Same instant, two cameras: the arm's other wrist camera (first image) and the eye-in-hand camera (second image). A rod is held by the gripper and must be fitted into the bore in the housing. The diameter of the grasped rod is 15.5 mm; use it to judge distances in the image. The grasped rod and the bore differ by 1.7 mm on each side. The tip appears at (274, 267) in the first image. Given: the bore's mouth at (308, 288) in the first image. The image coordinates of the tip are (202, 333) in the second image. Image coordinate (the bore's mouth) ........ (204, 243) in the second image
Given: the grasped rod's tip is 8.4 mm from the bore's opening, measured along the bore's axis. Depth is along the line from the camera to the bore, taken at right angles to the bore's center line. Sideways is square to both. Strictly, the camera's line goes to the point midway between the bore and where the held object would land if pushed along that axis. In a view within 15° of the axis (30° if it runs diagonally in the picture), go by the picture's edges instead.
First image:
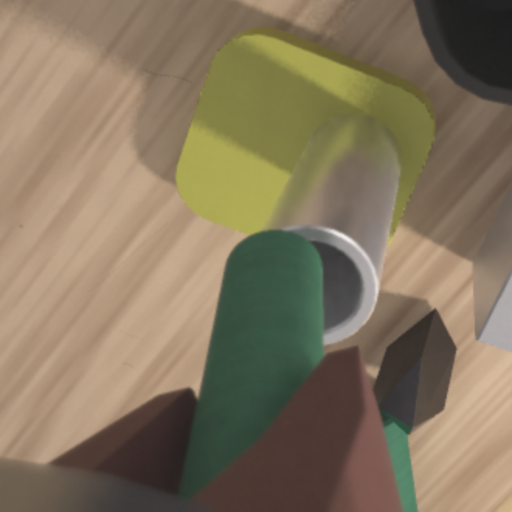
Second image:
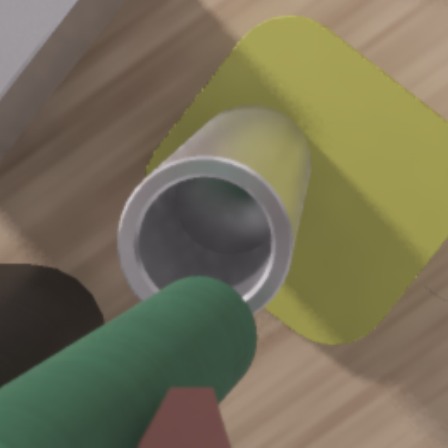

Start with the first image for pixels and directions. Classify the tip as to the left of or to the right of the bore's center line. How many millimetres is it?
left, 6.7 mm
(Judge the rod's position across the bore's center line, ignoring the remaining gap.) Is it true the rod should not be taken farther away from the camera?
No
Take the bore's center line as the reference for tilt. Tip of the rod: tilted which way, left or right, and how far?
10° to the left
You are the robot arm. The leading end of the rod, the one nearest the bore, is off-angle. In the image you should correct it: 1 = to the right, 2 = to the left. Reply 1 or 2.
1
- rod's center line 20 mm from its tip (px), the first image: (267, 345)
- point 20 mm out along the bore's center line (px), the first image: (283, 359)
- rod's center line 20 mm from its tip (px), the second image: (146, 381)
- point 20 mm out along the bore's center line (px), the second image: (178, 288)
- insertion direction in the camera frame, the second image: [0.00, -0.05, 1.00]
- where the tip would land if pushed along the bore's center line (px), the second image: (212, 312)
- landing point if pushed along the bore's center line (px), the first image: (285, 243)
